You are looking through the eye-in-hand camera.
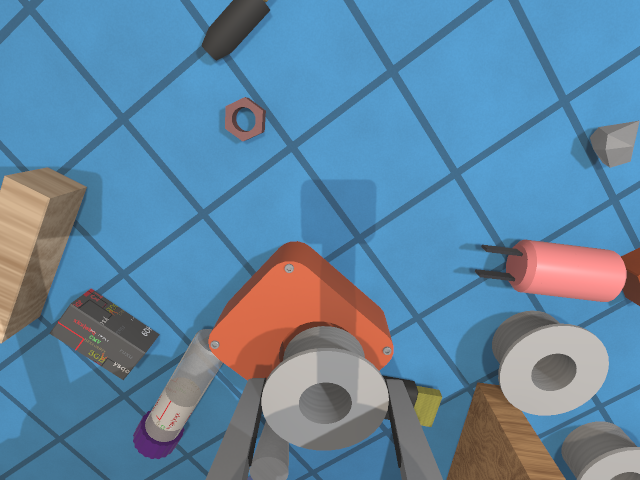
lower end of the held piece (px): [324, 360]
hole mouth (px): [319, 357]
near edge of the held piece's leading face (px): [325, 326]
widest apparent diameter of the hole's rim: 81 px
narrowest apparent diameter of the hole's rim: 69 px
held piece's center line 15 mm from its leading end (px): [324, 383]
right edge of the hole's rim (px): [359, 358]
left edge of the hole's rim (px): [279, 355]
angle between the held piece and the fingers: 2°
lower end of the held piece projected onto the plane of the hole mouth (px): [324, 356]

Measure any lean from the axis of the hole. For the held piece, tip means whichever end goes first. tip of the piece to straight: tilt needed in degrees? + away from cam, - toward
+3°

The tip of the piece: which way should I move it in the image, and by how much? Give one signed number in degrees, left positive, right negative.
-2°

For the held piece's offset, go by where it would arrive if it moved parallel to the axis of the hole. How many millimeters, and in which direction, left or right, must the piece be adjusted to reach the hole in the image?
2 mm, left

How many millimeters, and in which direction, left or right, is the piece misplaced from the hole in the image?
2 mm, right
